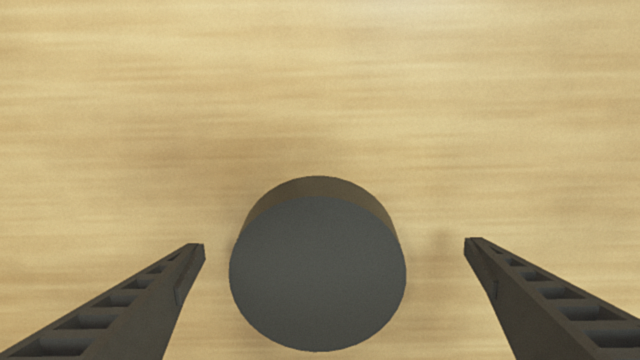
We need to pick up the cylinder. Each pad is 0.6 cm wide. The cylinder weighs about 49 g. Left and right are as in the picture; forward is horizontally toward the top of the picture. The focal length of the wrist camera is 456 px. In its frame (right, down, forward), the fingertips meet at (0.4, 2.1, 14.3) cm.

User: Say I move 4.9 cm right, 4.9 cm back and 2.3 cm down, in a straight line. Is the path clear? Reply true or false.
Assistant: false

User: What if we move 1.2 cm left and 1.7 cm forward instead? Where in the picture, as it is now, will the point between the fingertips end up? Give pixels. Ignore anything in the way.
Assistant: (295, 196)

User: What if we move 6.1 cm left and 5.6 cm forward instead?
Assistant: (115, 66)
